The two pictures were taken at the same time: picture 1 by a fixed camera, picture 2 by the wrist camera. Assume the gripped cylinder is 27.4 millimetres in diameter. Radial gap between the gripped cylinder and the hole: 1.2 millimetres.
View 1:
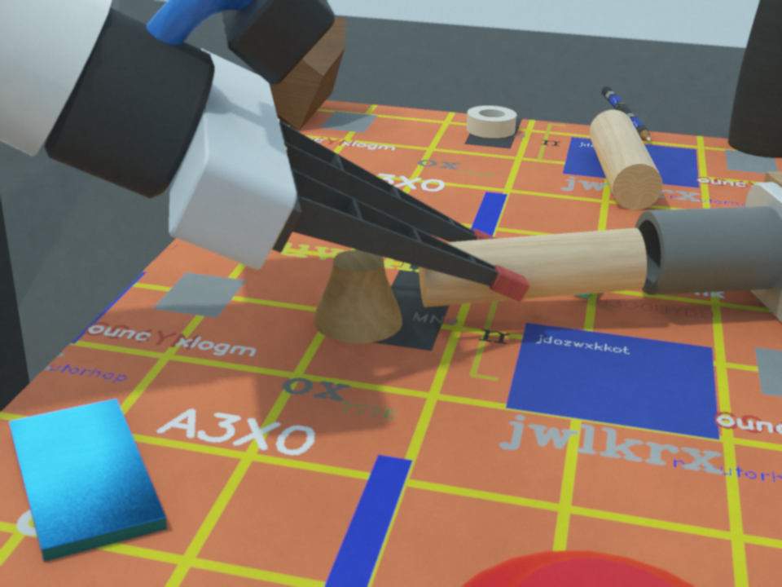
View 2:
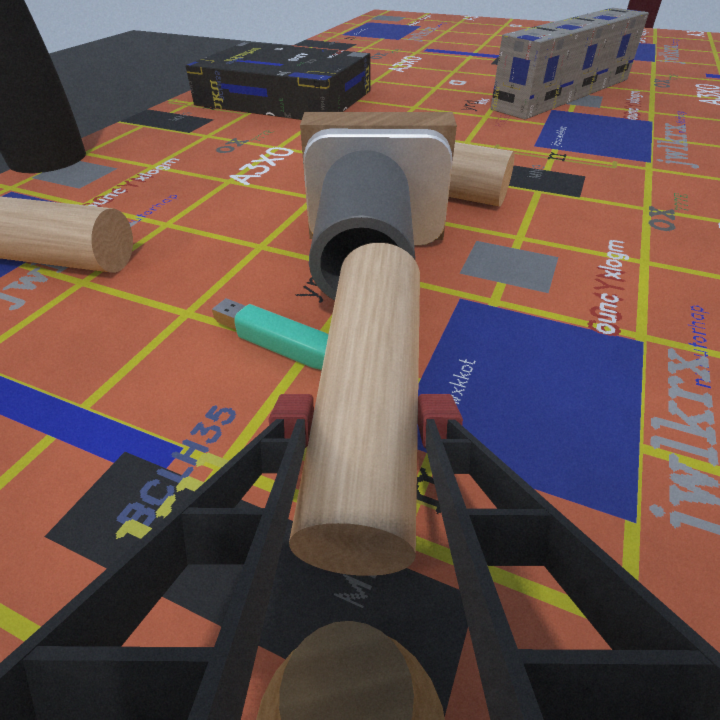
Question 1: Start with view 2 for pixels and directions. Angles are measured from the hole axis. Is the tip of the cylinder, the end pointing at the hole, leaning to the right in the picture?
Yes
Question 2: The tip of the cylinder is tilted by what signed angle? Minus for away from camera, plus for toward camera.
+4°
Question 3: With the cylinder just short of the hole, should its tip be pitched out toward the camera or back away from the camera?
Back away from the camera
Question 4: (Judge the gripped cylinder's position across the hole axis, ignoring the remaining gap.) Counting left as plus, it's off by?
-6.5 mm
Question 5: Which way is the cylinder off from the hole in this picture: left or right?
right
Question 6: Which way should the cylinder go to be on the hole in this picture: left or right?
left
